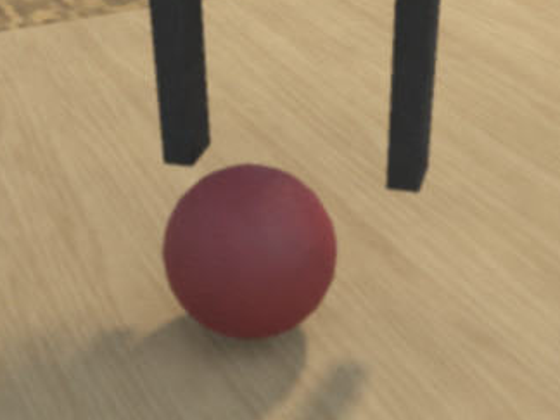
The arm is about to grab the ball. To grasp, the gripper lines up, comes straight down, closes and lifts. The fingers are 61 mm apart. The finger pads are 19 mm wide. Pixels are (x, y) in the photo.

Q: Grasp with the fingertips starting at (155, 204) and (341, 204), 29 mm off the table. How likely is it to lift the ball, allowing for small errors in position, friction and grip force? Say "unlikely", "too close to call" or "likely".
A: too close to call
